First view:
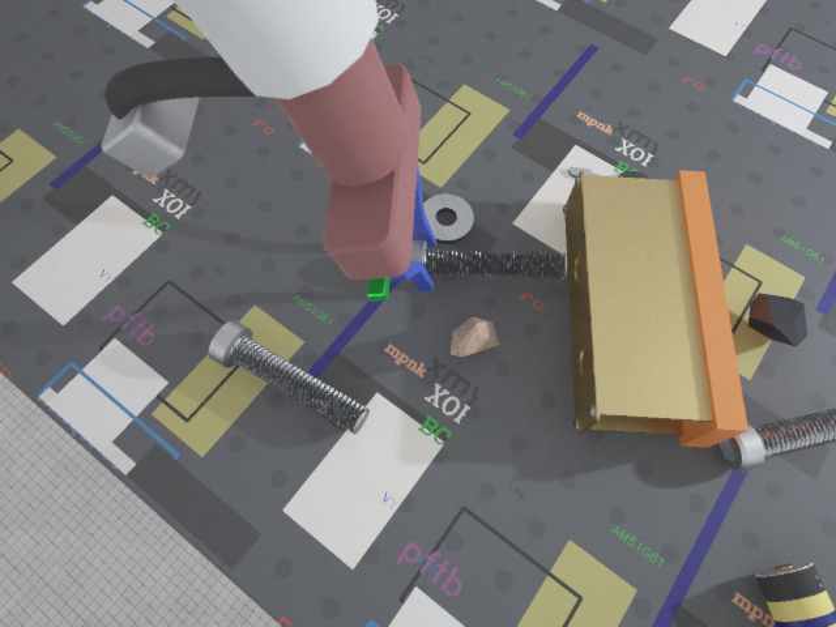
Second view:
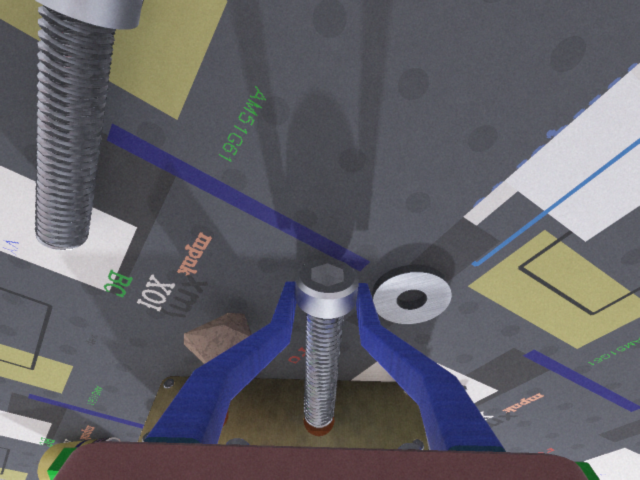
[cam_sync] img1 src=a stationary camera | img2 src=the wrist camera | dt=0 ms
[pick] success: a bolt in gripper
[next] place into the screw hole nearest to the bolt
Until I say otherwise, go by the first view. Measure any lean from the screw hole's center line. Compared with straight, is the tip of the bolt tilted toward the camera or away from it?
The tip is tilted 7° toward the camera.
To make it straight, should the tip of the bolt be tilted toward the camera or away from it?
The tip should be tilted 7° away from the camera.
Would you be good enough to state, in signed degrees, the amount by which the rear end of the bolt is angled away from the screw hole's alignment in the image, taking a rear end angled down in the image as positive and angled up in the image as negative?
+2°
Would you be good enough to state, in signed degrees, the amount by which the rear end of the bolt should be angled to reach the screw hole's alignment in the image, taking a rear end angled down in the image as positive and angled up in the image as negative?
-2°
